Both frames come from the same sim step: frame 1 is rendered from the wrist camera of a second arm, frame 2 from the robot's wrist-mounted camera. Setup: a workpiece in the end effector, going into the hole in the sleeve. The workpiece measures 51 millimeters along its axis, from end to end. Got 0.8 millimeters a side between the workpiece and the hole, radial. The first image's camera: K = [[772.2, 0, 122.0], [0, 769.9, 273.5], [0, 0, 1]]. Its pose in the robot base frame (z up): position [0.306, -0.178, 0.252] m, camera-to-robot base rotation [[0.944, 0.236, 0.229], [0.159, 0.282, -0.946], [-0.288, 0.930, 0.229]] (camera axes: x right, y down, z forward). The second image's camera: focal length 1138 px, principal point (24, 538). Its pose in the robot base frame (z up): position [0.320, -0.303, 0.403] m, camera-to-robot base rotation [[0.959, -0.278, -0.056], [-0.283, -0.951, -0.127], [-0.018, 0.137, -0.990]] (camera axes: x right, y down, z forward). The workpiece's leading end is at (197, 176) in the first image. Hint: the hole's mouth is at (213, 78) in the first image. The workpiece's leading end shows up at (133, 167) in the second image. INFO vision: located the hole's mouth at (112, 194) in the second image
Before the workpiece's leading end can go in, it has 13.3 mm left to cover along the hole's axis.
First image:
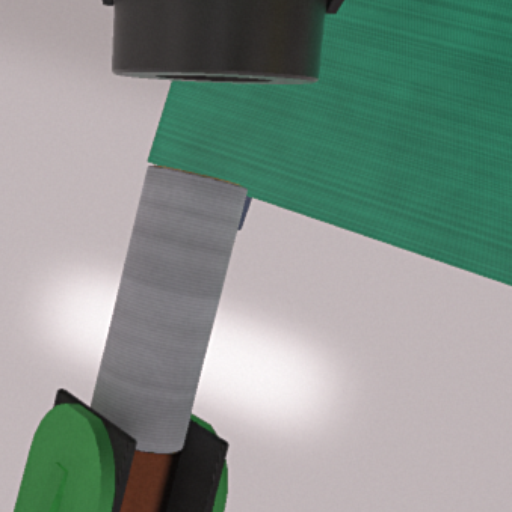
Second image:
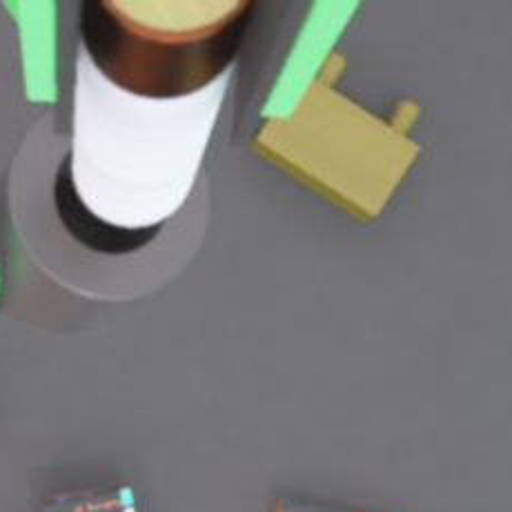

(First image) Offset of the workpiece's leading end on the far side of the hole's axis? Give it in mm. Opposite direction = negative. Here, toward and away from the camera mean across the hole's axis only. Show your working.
The first image: tip at (197, 176), hole at (213, 78)
The second image: tip at (133, 167), hole at (112, 194)
Let g be the gap along the axis, d the offset away from the first image's camera, and s the offset to the right in the first image
s ≈ -1.3 mm
In the first image it looks 13.3 mm out along the axis: 1.0 g + 0.04 d = 13.3
In the second image it looks -0.3 mm across the axis (right is positive): 0.96 d + 0.27 s = -0.3
Solving: g = 13.3 mm, d = 0.1 mm
So: 0.1

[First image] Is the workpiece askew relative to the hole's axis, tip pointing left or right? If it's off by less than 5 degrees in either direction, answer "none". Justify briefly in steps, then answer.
Tip at (197, 176)
30 mm back along its center line: (147, 381)
If it were straight, that would be at (184, 379)
The difference has a component of 36.1 px left
At about 6.9 px/mm, that's 36.1 / 6.9 = 5.2 mm
Its back end leans asin(5.2 / 30) = 10° that way, so its tip points right
So: right

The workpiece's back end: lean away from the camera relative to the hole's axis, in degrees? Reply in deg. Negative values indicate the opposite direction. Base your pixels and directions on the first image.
-8
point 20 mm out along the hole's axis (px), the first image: (203, 224)
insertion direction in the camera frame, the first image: [0.04, -0.98, -0.21]
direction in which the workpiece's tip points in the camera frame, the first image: [0.23, -0.97, -0.09]
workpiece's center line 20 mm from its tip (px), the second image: (146, 101)
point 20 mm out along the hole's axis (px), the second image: (158, 142)
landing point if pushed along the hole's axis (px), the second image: (104, 199)
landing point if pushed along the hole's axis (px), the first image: (204, 78)

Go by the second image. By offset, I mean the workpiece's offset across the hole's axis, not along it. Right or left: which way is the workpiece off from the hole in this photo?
It's off to the left.

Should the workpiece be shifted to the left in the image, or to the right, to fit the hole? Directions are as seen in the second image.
It should be shifted to the right.
